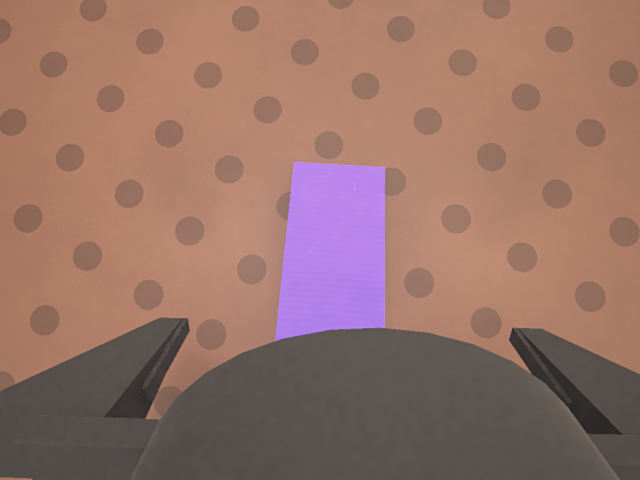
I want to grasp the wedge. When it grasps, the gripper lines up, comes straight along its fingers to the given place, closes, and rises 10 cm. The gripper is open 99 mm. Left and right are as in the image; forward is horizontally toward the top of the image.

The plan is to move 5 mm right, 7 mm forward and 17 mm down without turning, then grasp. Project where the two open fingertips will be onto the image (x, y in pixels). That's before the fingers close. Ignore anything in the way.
(219, 298) and (498, 306)

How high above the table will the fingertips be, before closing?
9 mm

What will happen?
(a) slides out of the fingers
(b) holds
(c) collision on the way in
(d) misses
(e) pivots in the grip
b

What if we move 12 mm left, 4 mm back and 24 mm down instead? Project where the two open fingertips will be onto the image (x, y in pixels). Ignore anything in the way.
(182, 326) and (446, 334)

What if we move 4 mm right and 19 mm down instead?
(219, 317) and (495, 325)

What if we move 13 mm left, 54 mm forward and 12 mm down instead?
(171, 166) and (448, 172)

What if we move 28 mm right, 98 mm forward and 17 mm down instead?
(287, 59) and (548, 63)
